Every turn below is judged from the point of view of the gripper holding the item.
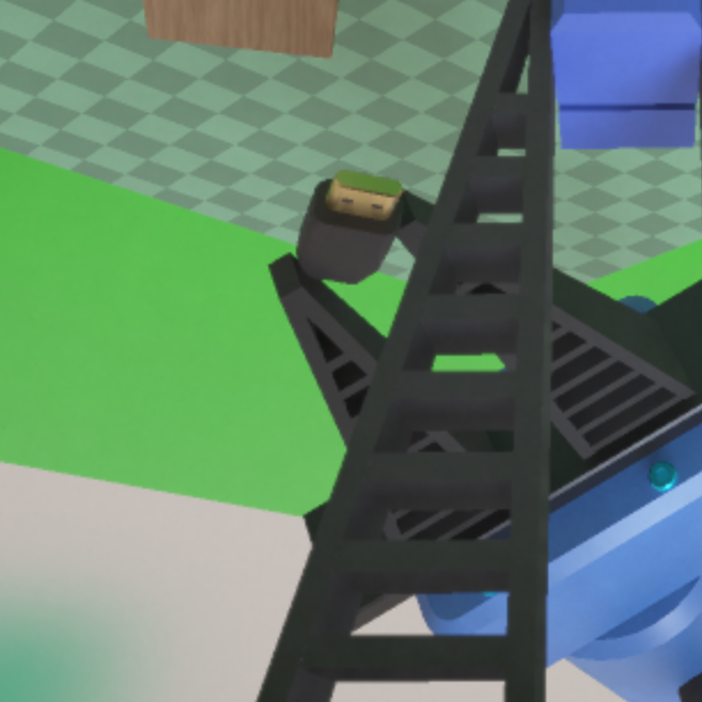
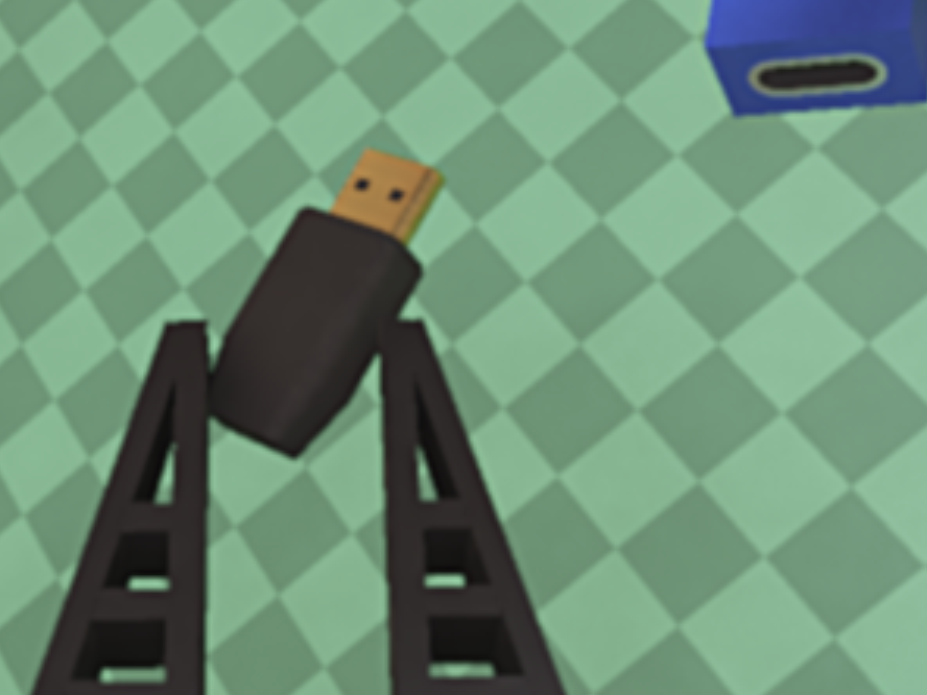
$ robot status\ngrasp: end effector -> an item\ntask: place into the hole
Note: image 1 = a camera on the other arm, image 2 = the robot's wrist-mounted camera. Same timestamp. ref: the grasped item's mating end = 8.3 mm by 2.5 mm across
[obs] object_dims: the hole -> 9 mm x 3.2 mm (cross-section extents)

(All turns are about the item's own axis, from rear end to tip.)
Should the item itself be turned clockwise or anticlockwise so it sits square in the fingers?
clockwise
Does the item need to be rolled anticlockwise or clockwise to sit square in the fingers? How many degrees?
clockwise, 34°
